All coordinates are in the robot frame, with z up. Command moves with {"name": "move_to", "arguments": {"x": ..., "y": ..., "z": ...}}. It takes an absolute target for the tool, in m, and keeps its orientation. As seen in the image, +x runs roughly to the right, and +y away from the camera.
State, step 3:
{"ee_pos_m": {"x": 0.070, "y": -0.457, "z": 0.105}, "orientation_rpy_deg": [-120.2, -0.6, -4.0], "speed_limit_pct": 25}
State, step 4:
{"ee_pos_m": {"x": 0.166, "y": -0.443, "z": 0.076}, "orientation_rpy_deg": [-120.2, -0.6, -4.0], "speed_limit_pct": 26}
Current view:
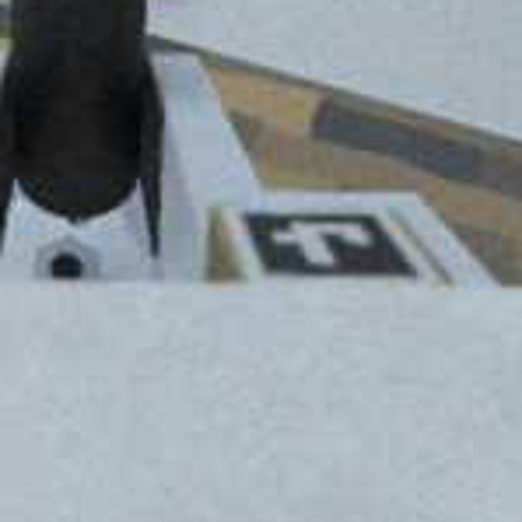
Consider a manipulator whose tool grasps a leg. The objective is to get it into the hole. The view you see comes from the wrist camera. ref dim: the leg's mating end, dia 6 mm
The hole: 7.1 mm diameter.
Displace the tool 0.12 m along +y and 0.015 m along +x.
{"name": "move_to", "arguments": {"x": 0.181, "y": -0.323, "z": 0.076}}
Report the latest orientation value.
[-120.2, -0.6, -4.0]
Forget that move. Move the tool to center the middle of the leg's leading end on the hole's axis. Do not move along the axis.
{"name": "move_to", "arguments": {"x": 0.164, "y": -0.445, "z": 0.076}}
